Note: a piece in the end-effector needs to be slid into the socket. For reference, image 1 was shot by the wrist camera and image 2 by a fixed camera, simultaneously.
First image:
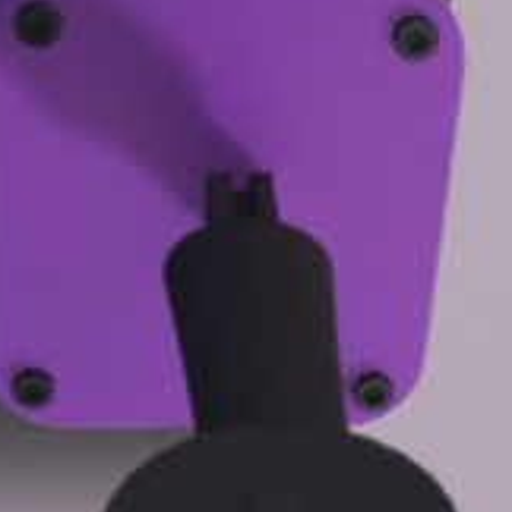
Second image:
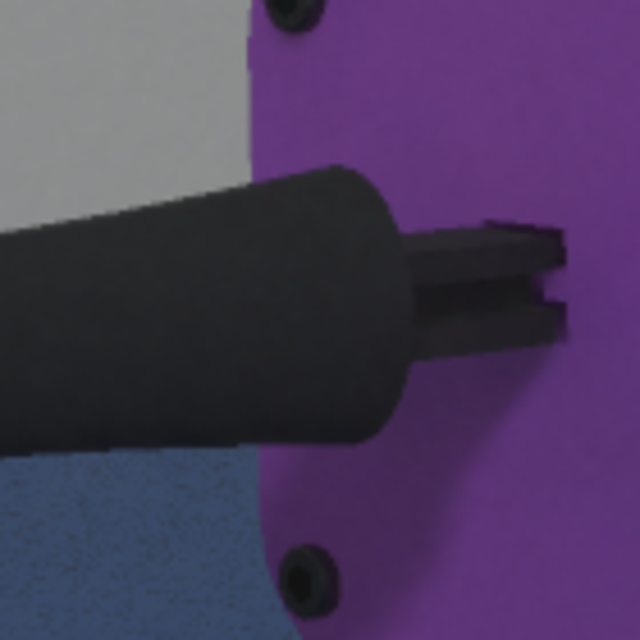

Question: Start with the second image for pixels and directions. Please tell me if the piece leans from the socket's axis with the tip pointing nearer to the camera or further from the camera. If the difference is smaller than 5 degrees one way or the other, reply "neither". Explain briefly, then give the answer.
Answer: If it were straight, the piece would be seen about 46° from end-on
It's seen about 46° from end-on
Its back end leans 46 - 46 = 0°
=> neither
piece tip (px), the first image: x=237, y=203
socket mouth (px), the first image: x=238, y=202
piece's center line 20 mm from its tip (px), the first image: x=253, y=309
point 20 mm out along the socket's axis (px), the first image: x=254, y=308
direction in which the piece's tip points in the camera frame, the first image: [-0.09, -0.42, 0.90]
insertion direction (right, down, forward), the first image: [-0.09, -0.42, 0.90]
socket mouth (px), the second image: x=525, y=281
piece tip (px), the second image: x=518, y=283
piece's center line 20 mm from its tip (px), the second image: x=260, y=314
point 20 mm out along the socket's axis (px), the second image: x=267, y=312
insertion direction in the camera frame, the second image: [0.82, 0.02, 0.57]
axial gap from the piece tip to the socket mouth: 0.4 mm
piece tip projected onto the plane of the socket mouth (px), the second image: x=523, y=283
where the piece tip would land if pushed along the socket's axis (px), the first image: x=237, y=201
